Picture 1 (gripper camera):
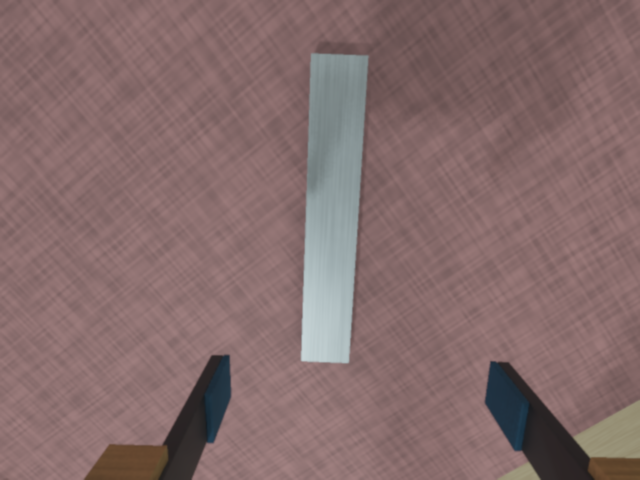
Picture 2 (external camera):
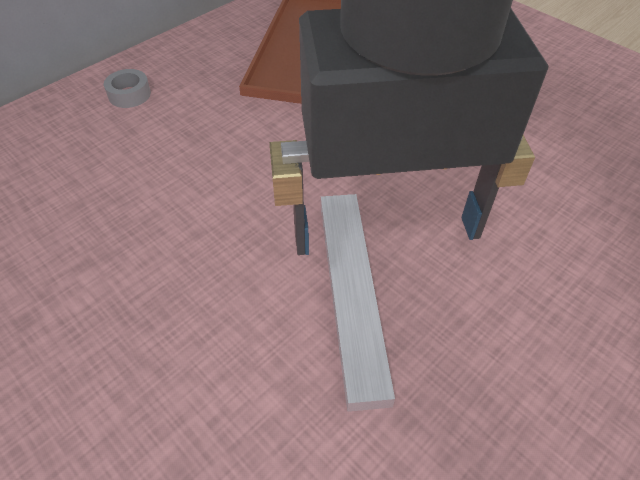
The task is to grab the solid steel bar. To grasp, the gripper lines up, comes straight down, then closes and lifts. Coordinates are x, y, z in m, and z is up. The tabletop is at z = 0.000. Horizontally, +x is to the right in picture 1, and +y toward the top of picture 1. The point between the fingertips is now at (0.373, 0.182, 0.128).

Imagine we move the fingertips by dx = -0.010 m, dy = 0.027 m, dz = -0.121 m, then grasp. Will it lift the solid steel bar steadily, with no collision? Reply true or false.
true

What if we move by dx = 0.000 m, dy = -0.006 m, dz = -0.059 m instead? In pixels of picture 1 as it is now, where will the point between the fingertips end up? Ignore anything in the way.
(349, 324)

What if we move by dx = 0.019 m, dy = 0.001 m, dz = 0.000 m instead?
(405, 375)
